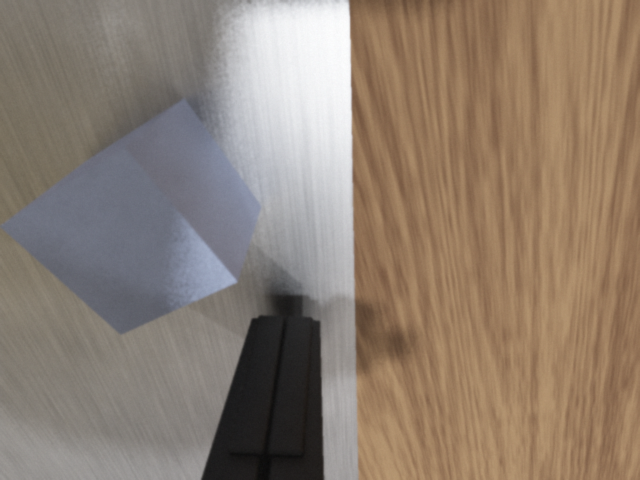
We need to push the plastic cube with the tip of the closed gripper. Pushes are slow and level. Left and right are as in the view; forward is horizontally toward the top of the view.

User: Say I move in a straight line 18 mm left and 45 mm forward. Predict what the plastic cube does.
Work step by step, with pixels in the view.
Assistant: The push goes from (286, 347) to (190, 195).
In the view, it goes mostly up.
The center of mass is at (152, 214). Projected to the push's height, it's at (163, 200).
The push's line passes right of the center of mass.
Pushing up, right of the center of mass, turns it counterclockwise.
Answer: It slides, and turns counterclockwise by about 20° (seen from above).

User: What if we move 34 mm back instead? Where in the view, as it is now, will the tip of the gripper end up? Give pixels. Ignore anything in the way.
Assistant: (291, 424)

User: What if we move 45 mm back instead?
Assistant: (292, 445)

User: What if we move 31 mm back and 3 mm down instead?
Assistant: (292, 410)

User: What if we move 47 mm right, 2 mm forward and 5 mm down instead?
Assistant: (463, 334)
